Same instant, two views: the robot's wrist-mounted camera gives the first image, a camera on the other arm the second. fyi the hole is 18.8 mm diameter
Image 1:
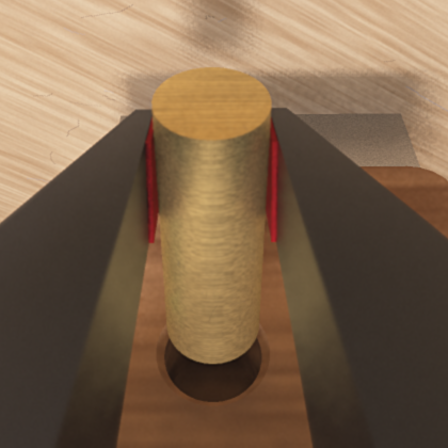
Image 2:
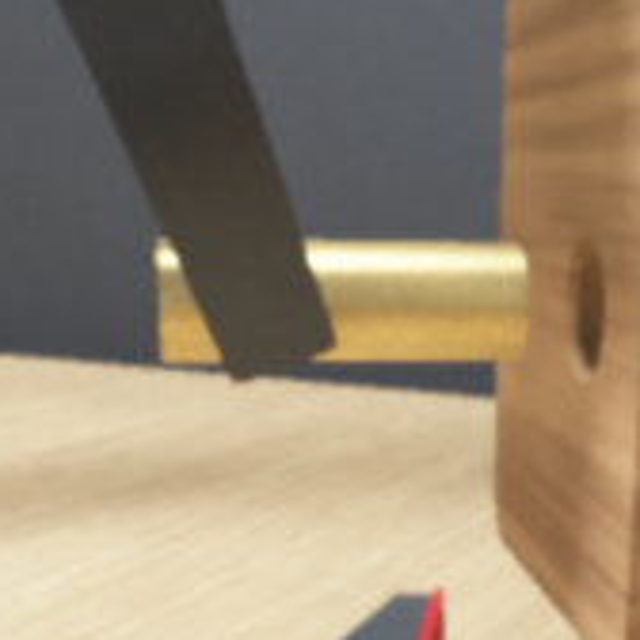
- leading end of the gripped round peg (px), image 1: [212, 320]
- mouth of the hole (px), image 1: [213, 350]
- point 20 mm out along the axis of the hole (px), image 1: [212, 283]
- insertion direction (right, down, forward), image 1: [0.01, 0.82, 0.57]
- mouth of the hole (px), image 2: [584, 309]
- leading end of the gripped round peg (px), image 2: [515, 301]
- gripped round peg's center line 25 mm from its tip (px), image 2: [344, 301]
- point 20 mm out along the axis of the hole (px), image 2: [452, 307]
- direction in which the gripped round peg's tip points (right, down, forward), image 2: [0.97, -0.03, 0.25]
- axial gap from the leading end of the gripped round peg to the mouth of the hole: 0.011 m
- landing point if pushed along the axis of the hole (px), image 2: [584, 302]
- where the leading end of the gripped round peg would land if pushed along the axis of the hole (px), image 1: [213, 354]
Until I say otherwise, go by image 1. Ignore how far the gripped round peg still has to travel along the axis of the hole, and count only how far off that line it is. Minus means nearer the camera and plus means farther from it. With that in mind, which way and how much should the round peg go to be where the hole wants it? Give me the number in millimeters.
+1 mm
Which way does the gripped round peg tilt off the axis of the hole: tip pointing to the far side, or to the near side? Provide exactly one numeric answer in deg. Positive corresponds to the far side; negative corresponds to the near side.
-0.6
